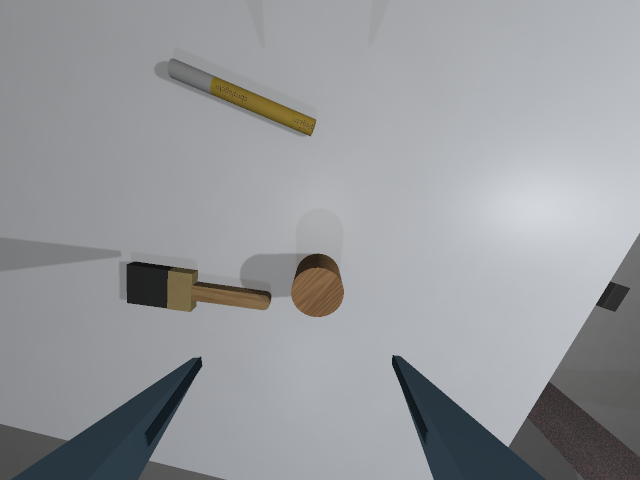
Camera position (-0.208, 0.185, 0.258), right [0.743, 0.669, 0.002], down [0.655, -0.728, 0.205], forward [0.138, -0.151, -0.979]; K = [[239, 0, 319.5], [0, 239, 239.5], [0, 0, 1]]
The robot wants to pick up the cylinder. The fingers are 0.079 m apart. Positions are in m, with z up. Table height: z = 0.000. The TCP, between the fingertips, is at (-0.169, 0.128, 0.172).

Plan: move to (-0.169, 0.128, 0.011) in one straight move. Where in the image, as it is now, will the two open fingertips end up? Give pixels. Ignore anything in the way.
(273, 256) and (347, 255)

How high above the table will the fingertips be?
0.011 m

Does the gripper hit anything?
No.

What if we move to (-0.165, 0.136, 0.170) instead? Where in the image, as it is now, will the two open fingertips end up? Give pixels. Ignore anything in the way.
(223, 350) and (411, 348)

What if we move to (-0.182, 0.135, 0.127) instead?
(227, 287) and (362, 286)

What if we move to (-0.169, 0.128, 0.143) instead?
(227, 323) and (376, 322)

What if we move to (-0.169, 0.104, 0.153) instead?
(190, 367) and (347, 365)

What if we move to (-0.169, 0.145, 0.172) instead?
(227, 333) and (422, 331)

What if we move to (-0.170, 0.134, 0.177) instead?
(203, 358) and (406, 356)

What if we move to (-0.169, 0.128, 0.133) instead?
(234, 313) and (371, 312)

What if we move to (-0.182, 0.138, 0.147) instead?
(216, 297) and (374, 296)
